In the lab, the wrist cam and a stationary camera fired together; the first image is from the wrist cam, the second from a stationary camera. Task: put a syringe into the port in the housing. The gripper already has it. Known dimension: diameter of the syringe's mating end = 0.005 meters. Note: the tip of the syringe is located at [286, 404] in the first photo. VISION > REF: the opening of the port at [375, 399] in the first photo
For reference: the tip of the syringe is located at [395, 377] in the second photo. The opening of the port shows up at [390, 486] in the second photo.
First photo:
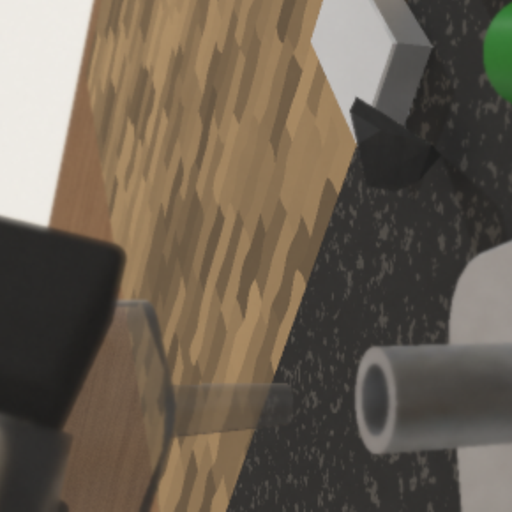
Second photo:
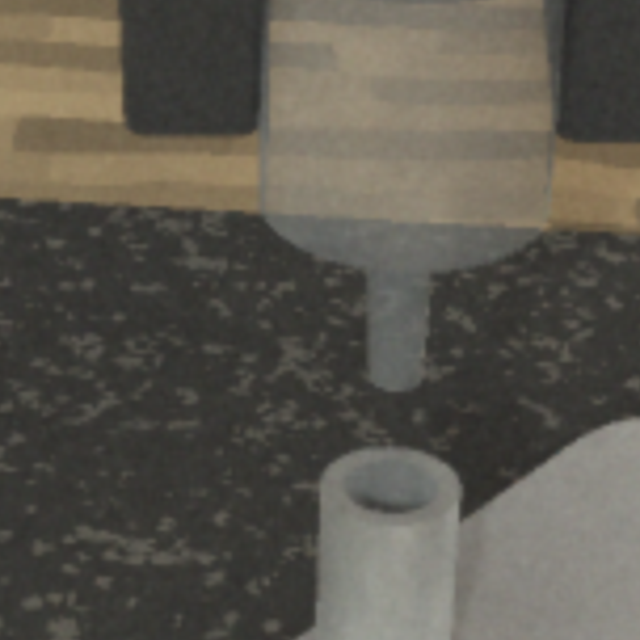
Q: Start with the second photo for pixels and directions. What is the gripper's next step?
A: It's lined up and straight, so slide it straight in.
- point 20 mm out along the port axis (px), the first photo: [192, 409]
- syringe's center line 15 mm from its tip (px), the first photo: [142, 412]
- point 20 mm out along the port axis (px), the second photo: [401, 264]
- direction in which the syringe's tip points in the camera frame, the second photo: [-0.04, 0.87, 0.50]
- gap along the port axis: 10.1 mm
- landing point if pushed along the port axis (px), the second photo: [390, 486]
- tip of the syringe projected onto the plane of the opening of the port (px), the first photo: [375, 399]
